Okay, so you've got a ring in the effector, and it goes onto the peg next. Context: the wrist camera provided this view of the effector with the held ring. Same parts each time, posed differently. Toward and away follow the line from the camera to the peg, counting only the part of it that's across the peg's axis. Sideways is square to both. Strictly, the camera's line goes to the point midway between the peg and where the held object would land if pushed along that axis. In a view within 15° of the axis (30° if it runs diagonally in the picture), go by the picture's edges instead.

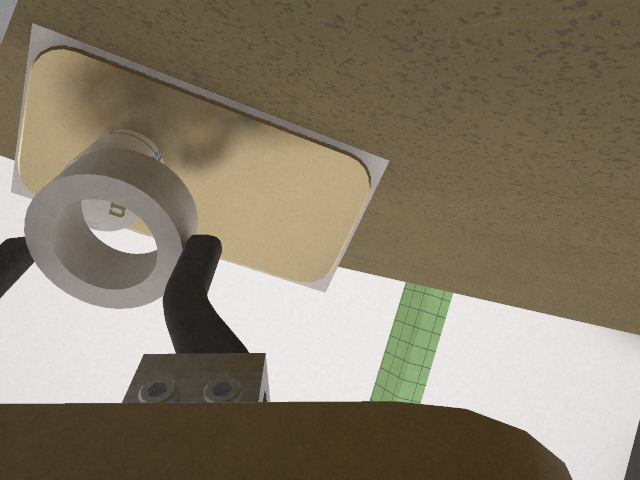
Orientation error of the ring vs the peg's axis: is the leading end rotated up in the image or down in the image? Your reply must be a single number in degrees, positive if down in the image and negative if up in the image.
-1
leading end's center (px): (129, 214)
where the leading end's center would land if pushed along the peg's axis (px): (144, 192)
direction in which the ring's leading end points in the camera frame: [0.01, -0.49, 0.87]

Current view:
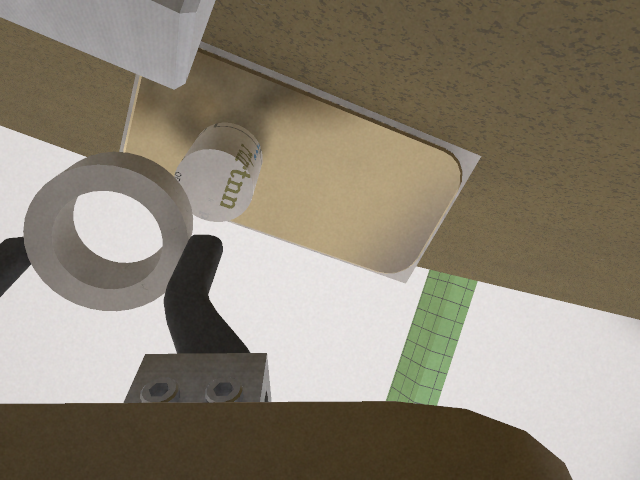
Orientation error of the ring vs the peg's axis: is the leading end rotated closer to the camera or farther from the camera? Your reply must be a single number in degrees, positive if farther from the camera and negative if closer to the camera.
14
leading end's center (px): (122, 220)
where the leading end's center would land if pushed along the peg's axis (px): (146, 188)
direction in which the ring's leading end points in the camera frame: [-0.16, -0.34, 0.93]

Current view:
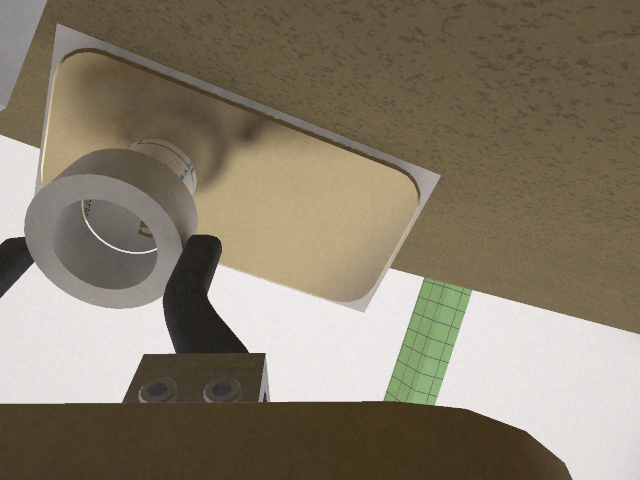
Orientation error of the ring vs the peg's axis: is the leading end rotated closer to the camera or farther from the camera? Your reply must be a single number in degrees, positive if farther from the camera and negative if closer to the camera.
0
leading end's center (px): (129, 214)
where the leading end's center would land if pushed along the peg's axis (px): (129, 213)
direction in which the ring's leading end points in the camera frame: [0.01, -0.49, 0.87]

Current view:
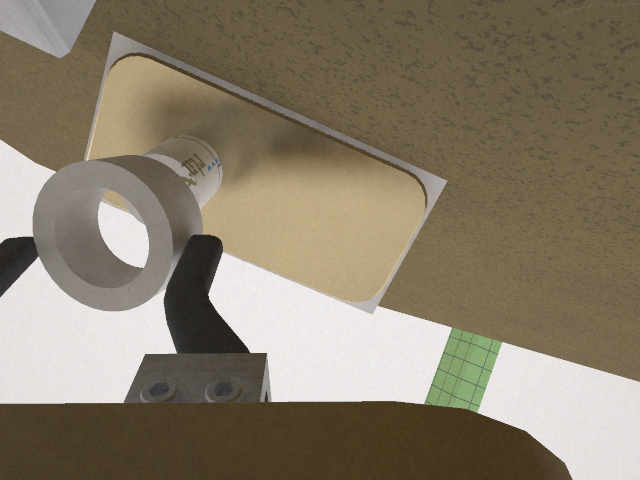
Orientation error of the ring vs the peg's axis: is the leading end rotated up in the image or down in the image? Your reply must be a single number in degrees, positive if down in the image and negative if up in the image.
9
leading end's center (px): (139, 223)
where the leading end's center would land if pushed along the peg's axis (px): (162, 203)
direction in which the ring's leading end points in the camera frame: [0.19, -0.24, 0.95]

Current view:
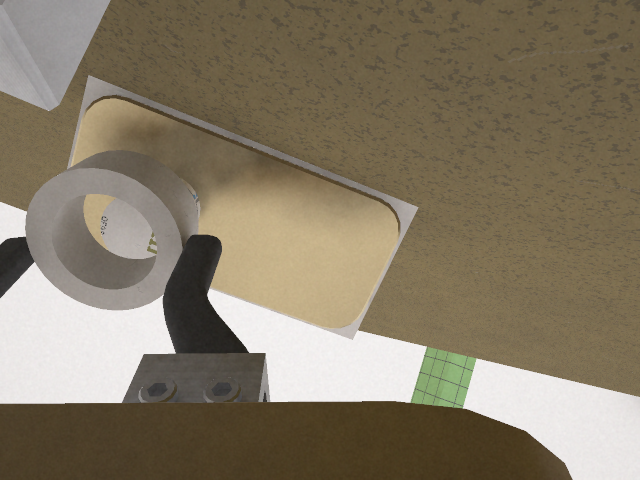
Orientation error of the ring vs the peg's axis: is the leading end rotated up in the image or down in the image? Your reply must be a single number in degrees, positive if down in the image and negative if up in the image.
-3
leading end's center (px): (130, 217)
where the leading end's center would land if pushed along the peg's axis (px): (148, 201)
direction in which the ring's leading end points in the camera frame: [0.01, -0.40, 0.92]

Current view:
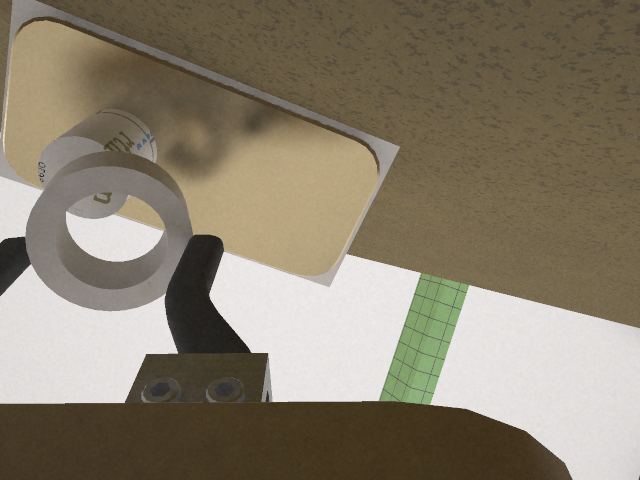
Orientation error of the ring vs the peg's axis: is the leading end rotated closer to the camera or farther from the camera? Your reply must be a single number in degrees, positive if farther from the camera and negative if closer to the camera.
18
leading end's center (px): (117, 219)
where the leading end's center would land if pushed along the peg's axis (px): (125, 208)
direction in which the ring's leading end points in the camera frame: [-0.30, -0.36, 0.88]

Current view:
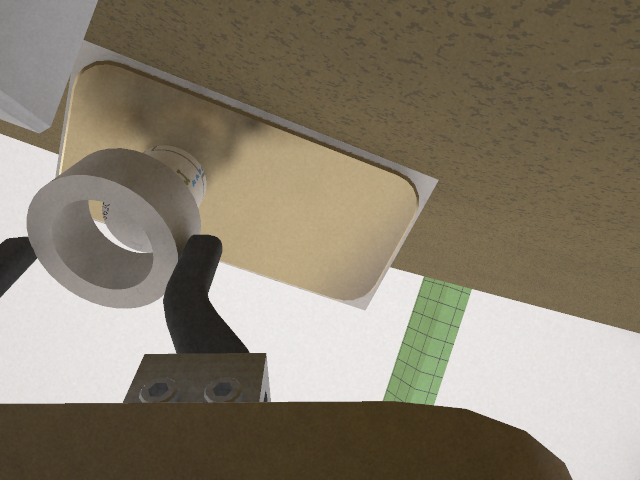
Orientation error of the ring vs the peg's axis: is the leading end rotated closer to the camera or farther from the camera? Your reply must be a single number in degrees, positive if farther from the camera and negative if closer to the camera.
-5
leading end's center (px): (133, 213)
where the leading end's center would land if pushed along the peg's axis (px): (142, 201)
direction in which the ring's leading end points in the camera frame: [0.12, -0.51, 0.85]

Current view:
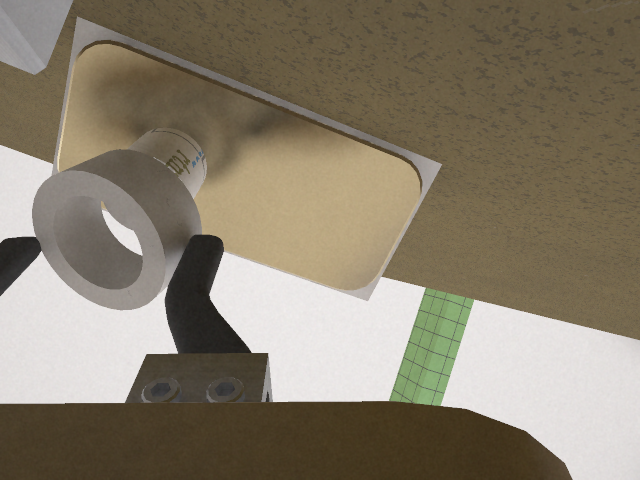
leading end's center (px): (140, 216)
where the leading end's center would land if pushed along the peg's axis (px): (150, 203)
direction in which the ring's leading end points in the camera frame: [0.30, -0.43, 0.85]
